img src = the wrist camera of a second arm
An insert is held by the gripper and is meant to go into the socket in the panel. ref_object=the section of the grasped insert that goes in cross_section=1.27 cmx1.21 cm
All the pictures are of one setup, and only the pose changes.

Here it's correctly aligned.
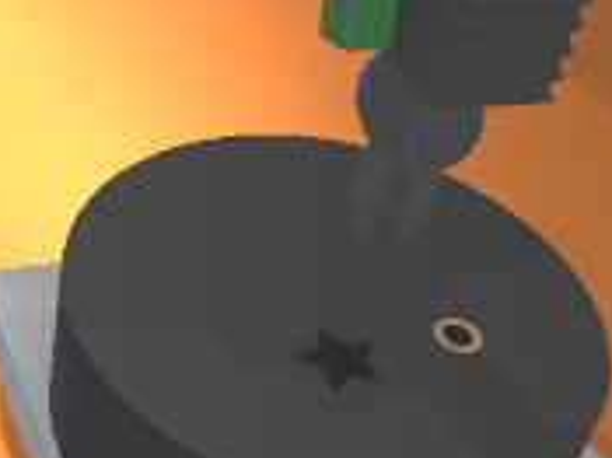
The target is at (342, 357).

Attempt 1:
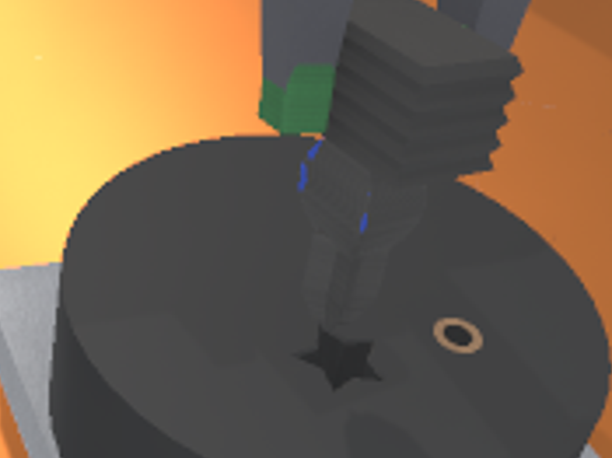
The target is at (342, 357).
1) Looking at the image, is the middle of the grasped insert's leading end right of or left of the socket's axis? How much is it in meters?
left, 0.004 m

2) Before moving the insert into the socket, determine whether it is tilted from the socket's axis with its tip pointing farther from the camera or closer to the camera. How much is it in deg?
closer, 6 degrees

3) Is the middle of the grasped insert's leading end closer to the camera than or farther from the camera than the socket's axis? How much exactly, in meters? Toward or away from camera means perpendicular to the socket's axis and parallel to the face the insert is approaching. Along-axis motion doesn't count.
closer, 0.004 m

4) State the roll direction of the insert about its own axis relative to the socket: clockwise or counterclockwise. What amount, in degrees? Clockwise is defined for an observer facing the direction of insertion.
counterclockwise, 10 degrees

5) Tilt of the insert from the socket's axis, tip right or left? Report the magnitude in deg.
right, 2 degrees

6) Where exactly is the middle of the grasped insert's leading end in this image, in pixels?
(330, 320)

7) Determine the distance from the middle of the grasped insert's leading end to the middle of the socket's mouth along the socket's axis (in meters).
0.011 m

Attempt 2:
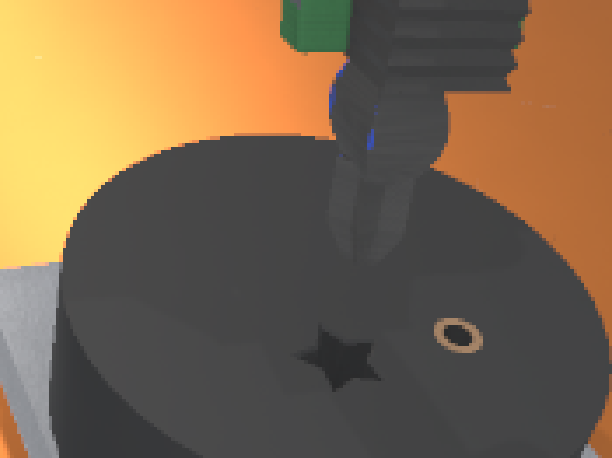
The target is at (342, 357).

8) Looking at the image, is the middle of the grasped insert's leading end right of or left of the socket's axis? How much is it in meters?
left, 0.002 m

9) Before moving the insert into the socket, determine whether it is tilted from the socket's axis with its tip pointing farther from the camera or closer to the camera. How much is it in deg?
closer, 7 degrees

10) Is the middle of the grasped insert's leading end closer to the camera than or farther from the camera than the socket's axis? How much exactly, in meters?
closer, 0.002 m

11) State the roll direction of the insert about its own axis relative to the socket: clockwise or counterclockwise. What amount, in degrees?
clockwise, 6 degrees

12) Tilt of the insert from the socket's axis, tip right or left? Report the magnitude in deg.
right, 5 degrees

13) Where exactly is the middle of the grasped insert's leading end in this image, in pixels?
(360, 257)

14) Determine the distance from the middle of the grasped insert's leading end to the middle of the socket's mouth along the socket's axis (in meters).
0.024 m

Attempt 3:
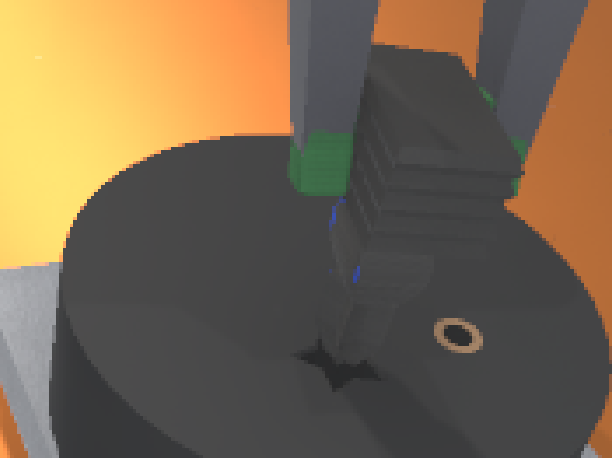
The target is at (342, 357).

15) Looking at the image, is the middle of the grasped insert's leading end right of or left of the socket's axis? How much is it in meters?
0.000 m

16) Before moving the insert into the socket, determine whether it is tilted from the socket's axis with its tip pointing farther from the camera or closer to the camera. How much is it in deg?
closer, 1 degree

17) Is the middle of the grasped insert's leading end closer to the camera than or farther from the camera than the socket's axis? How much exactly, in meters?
0.000 m

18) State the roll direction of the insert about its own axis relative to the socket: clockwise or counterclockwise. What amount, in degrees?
clockwise, 14 degrees

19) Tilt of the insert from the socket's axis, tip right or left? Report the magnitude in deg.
left, 2 degrees

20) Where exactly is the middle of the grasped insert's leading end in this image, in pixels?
(342, 355)

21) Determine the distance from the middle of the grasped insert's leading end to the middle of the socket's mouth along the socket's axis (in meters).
0.000 m

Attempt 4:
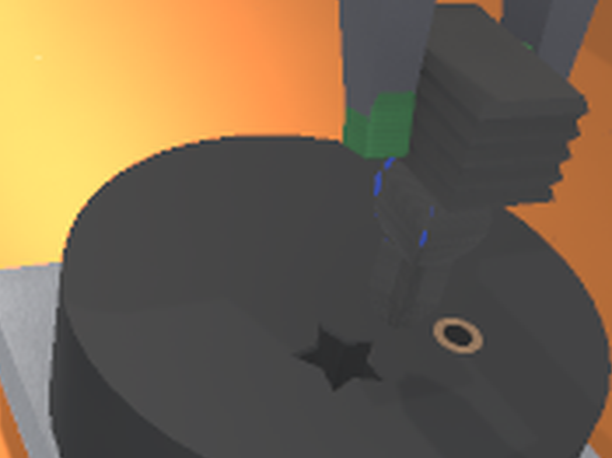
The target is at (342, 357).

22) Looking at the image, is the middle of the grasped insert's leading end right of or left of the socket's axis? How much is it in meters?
right, 0.007 m

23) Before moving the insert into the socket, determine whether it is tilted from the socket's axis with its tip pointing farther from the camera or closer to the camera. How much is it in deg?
closer, 2 degrees

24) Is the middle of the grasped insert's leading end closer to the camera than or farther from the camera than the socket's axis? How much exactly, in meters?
farther, 0.006 m

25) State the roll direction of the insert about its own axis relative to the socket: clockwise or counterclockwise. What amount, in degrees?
0 degrees

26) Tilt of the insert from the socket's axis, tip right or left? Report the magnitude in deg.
right, 1 degree

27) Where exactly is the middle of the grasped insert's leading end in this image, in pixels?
(394, 320)

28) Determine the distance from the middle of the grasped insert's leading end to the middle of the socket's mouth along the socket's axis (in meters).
0.007 m

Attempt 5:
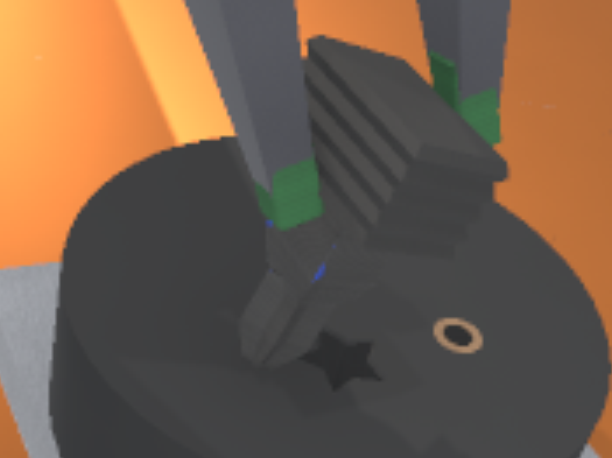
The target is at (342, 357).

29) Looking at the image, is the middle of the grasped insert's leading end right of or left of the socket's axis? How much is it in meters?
left, 0.014 m

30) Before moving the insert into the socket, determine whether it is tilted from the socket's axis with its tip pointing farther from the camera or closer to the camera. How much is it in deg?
closer, 11 degrees

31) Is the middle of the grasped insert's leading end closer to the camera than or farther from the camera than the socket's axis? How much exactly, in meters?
closer, 0.007 m

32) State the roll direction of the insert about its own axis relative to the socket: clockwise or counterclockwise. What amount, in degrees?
counterclockwise, 3 degrees

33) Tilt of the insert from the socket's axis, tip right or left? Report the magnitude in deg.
left, 14 degrees

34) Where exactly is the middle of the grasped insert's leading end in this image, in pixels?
(257, 359)

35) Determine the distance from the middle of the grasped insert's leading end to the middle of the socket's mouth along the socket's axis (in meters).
0.001 m

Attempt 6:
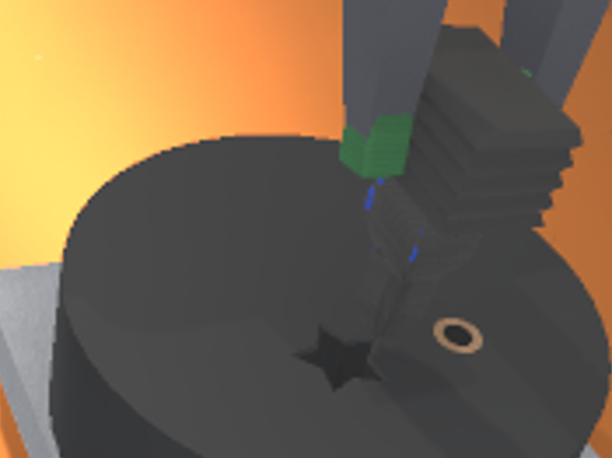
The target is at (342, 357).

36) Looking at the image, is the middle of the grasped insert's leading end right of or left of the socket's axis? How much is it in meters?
right, 0.005 m

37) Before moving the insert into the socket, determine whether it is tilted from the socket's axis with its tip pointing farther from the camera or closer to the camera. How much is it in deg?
closer, 1 degree

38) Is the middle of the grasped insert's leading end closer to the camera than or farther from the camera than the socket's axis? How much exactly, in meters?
farther, 0.007 m

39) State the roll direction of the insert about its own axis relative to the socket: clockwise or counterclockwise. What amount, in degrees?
0 degrees

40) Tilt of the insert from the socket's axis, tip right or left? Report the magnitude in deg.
left, 3 degrees

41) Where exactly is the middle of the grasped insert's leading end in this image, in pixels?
(378, 329)

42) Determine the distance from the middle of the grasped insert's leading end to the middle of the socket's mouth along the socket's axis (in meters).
0.003 m
